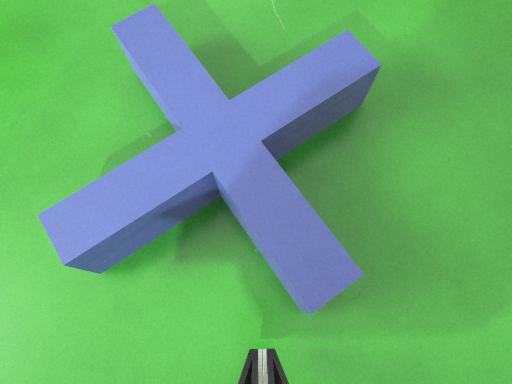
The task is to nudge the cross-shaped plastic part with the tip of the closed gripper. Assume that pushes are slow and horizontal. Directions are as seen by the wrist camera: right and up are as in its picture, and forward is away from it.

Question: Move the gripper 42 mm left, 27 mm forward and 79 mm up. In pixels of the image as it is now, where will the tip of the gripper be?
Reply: (155, 129)

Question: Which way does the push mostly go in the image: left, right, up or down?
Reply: up

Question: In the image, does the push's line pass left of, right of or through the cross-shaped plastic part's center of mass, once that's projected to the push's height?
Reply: Left of it

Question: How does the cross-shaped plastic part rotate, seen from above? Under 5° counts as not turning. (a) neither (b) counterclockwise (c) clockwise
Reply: c

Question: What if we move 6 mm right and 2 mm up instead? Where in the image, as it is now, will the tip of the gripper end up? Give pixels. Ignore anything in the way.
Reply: (280, 350)
